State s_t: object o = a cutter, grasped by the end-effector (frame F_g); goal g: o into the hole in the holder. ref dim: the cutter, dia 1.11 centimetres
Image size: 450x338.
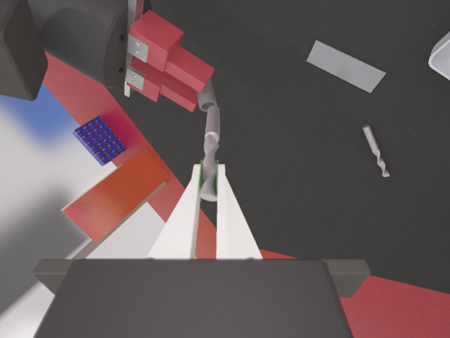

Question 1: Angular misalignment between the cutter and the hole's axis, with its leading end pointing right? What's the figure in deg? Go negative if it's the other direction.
7

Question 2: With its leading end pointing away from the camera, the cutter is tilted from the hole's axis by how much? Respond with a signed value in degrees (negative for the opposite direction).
34
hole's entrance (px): [208, 106]
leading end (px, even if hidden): [213, 110]
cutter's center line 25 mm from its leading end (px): [213, 123]
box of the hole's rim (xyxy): [202, 102, 214, 110]
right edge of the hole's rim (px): [214, 105]
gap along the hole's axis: 5.8 mm
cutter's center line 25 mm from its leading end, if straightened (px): [219, 134]
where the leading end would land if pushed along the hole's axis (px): [212, 105]
